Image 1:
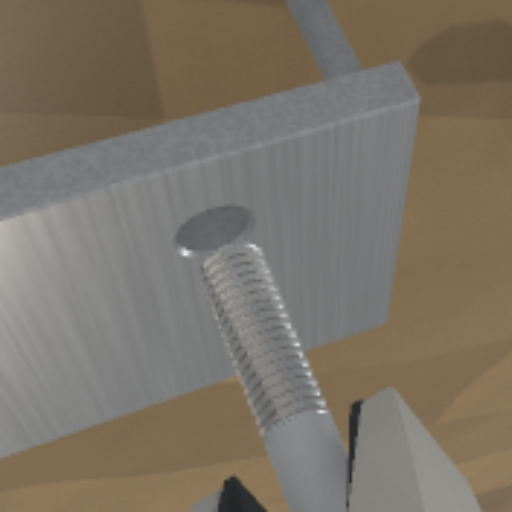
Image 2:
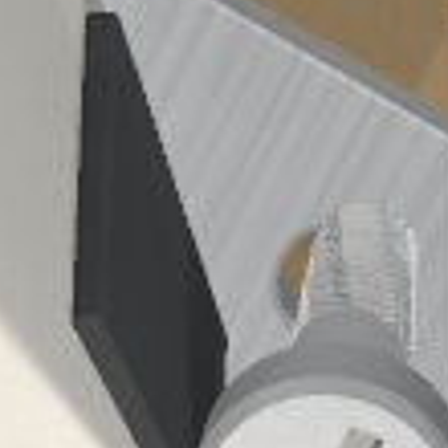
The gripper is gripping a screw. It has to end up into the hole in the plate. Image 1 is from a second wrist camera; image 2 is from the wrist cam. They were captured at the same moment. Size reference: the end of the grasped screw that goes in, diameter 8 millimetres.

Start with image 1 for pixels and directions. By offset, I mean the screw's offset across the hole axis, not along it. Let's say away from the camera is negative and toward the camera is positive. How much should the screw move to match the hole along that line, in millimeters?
-6.6 mm
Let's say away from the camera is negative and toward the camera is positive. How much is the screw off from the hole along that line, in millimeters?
+6.6 mm
